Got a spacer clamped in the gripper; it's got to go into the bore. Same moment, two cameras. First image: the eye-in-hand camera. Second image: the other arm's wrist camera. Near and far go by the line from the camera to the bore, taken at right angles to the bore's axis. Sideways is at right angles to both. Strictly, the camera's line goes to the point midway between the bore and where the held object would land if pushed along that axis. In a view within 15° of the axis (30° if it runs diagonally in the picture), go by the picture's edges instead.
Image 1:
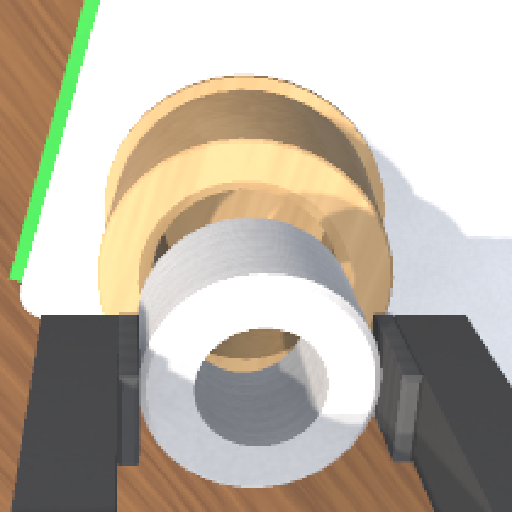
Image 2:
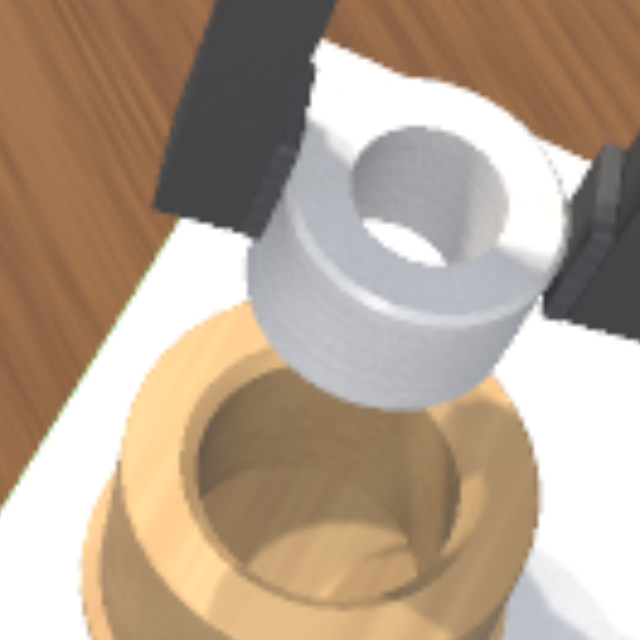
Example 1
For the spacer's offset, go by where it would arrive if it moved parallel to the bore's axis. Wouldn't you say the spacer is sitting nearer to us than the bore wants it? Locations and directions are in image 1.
Yes
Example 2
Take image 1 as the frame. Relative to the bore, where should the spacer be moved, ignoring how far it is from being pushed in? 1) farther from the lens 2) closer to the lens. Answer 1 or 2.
1
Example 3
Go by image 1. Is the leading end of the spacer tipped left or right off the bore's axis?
left
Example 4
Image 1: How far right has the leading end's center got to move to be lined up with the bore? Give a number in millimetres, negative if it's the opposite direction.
-0.1
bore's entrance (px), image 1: [244, 282]
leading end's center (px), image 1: [246, 319]
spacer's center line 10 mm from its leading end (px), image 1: [255, 358]
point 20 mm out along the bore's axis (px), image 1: [245, 347]
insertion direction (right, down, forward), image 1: [0.01, -0.41, 0.91]
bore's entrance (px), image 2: [330, 470]
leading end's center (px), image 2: [380, 286]
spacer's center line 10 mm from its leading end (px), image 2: [409, 233]
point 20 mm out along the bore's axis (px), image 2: [363, 375]
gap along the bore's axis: 25.5 mm
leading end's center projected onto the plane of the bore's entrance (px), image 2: [338, 413]
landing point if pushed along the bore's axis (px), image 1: [244, 238]
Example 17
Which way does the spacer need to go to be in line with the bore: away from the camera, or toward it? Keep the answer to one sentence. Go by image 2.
It needs to go toward the camera.
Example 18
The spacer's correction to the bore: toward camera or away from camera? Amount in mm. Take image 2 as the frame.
Toward camera, 6.6 mm.
